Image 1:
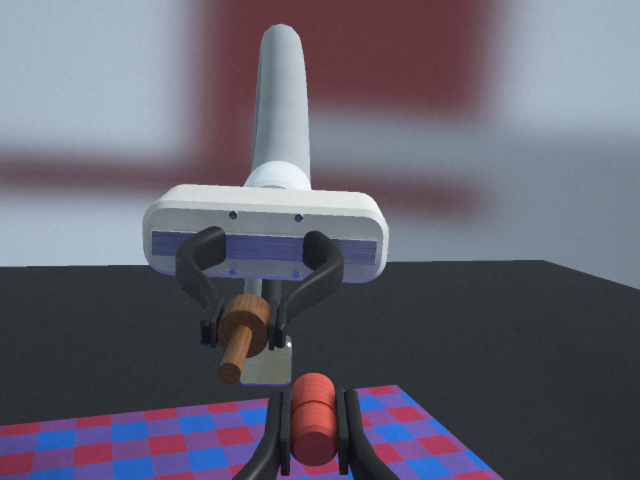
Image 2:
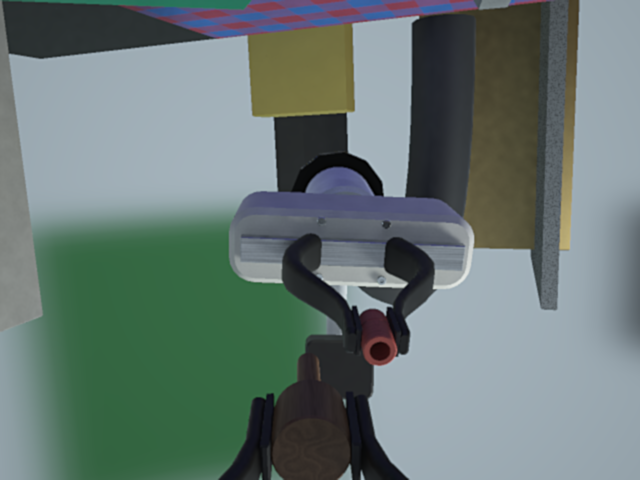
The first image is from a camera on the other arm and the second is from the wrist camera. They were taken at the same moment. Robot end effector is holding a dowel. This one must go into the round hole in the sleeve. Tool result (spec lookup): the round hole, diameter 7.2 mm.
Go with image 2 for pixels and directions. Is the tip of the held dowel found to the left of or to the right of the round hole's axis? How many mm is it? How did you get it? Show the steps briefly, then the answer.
Tip at (308, 362), round hole at (380, 351)
Gap along the axis ≈ 12.2 mm
Pushed straight in, it lands at (307, 344)
Its miss has a component of 70.6 px to the left
Scale that way ≈ 2.99 px/mm
Offset = 70.6 / 2.99 = 23.6 mm
So: Left, 23.6 mm

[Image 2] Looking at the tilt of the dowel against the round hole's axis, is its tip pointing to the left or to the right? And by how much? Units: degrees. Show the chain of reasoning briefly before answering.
Tip at (308, 362)
30 mm back along its center line: (309, 410)
If it were straight, that would be at (308, 419)
The difference has a component of 2.5 px to the right
At about 3.85 px/mm, that's 2.5 / 3.85 = 0.6 mm
Its tail end leans asin(0.6 / 30) = 1° that way, so its tip points to the left
So: Left, 1 degree

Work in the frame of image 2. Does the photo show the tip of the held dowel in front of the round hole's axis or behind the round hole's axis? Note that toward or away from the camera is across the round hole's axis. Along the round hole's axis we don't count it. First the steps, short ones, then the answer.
Tip at (308, 362), round hole at (380, 351)
Gap along the axis ≈ 12.2 mm
Pushed straight in, it lands at (307, 344)
Its miss has a component of 16.8 px toward the viewer
Scale that way ≈ 2.7 px/mm
Offset = 16.8 / 2.7 = 6.2 mm
So: In front

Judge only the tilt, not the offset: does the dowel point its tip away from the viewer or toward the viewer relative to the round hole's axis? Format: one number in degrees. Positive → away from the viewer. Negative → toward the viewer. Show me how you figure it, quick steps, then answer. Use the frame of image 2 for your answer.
If it were straight, the dowel would be seen about 29° from end-on
It's seen about 23° from end-on
Its tail end leans 29 - 23 = 6° toward the viewer, so its tip points away from the viewer
So: 6
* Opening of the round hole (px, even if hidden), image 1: (313, 390)
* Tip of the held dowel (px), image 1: (229, 373)
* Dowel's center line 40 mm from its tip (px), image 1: (245, 325)
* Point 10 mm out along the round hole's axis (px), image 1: (312, 371)
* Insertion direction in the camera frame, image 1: [0.01, 0.29, -0.96]
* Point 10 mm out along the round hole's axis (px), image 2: (384, 366)
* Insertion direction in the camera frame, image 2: [-0.02, -0.28, 0.96]
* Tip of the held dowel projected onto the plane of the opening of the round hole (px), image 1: (223, 397)
